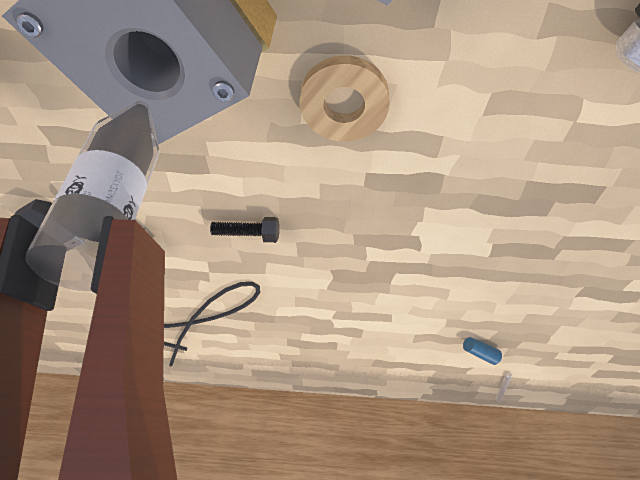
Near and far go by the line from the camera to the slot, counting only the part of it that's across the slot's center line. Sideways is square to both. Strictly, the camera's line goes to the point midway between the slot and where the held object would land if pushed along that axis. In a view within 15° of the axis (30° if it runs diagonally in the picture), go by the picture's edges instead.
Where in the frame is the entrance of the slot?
x=145, y=66
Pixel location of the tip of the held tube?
x=142, y=107
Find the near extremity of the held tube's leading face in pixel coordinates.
x=144, y=102
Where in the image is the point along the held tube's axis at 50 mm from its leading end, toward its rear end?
x=69, y=268
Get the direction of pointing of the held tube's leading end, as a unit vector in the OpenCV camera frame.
[0.05, -0.79, 0.61]
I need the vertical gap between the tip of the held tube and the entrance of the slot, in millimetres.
25.4 mm
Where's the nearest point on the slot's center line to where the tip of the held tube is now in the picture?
x=117, y=118
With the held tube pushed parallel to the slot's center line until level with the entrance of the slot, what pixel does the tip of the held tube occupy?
x=168, y=55
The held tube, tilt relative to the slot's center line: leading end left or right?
Left
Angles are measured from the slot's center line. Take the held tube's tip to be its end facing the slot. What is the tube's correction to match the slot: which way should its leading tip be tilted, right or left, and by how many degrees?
Right, 2 degrees
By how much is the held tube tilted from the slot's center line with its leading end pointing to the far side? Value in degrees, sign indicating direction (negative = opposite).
-1
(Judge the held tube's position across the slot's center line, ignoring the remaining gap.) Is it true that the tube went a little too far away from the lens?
No
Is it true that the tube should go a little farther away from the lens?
Yes
